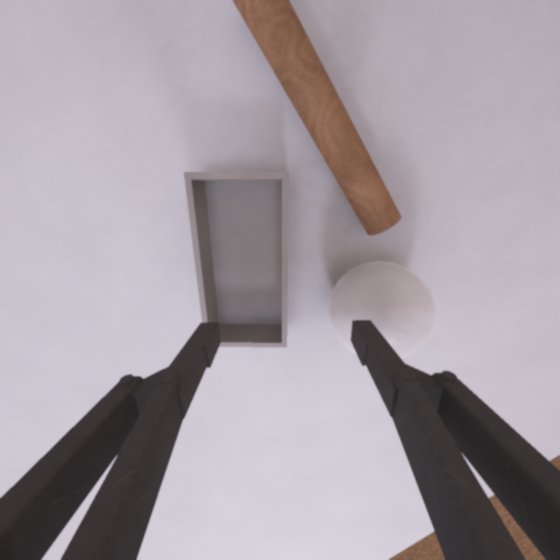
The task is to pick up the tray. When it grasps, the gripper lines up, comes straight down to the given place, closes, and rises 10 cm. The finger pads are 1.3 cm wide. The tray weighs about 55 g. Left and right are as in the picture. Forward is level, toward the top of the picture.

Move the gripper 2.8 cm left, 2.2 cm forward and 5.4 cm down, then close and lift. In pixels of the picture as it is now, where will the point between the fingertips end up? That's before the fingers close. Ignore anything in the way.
(245, 264)

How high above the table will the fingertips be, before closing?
1.7 cm

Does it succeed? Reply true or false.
true
